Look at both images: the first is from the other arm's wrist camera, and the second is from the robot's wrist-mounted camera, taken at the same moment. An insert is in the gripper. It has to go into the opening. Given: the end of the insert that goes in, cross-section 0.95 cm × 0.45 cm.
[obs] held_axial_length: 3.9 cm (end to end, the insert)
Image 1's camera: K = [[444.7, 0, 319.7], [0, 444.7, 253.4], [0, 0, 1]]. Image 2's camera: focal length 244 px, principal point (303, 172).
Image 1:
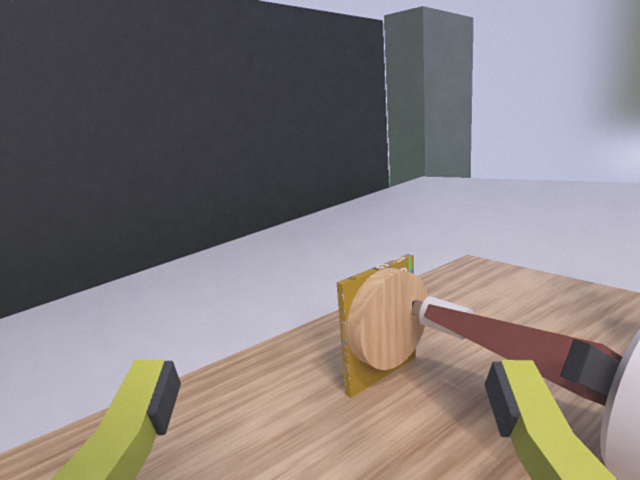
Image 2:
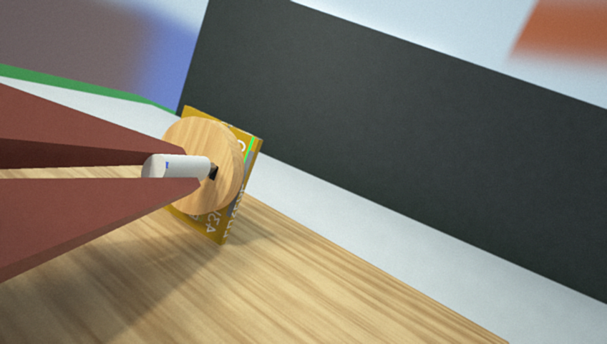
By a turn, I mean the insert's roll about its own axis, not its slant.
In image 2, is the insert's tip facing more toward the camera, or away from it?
away
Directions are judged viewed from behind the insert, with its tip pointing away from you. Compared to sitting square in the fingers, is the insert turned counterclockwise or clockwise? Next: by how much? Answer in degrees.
counterclockwise, 6°
